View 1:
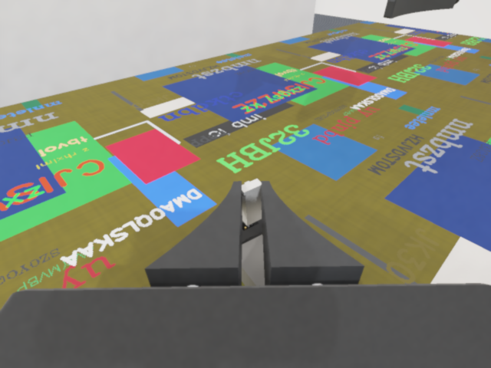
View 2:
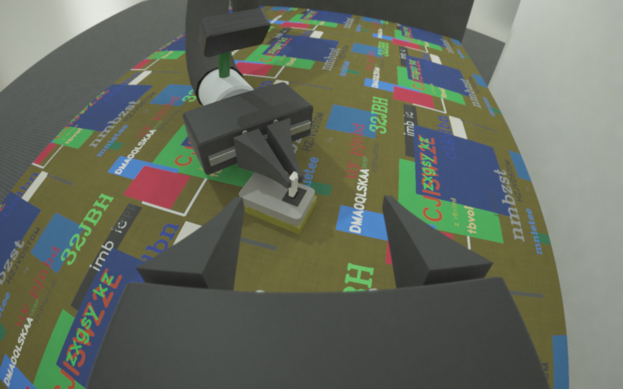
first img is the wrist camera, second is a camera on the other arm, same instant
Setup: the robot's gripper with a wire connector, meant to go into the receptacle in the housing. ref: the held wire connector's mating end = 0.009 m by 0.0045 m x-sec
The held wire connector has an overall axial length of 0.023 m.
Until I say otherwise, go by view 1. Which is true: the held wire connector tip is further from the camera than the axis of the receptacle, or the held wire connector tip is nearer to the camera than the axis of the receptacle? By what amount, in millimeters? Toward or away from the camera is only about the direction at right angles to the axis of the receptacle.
further, 0.1 mm
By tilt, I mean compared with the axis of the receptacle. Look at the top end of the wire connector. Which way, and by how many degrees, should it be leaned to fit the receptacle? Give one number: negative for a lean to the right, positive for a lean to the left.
-2.4°
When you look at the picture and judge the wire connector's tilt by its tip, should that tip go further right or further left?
The tip should go further left.
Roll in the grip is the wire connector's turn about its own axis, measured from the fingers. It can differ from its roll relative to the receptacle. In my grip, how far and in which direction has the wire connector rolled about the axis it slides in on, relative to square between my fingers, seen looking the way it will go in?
31.9° counterclockwise
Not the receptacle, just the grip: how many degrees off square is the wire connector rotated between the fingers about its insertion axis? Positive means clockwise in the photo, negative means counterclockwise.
-31.9°
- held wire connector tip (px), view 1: (252, 219)
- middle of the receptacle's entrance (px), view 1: (248, 224)
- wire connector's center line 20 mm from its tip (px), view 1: (250, 190)
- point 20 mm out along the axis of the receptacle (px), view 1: (248, 194)
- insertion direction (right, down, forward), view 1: [0.00, 0.80, 0.60]
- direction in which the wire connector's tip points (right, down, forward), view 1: [0.04, 0.78, 0.62]
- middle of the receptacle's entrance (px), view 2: (294, 194)
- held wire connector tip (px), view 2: (292, 193)
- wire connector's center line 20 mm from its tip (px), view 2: (293, 178)
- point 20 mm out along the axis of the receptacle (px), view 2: (294, 180)
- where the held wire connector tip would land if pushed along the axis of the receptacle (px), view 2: (292, 195)
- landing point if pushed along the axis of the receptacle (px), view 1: (252, 223)
